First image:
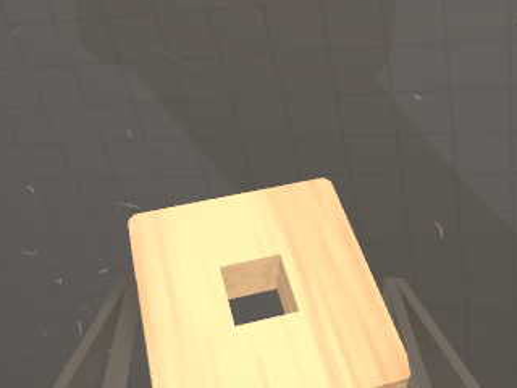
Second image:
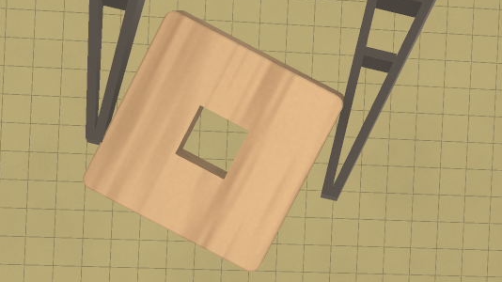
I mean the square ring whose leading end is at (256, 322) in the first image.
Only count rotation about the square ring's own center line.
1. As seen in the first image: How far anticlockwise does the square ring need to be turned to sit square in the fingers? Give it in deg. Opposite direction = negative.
-14
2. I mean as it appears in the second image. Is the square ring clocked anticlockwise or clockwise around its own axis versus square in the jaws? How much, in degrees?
14° clockwise
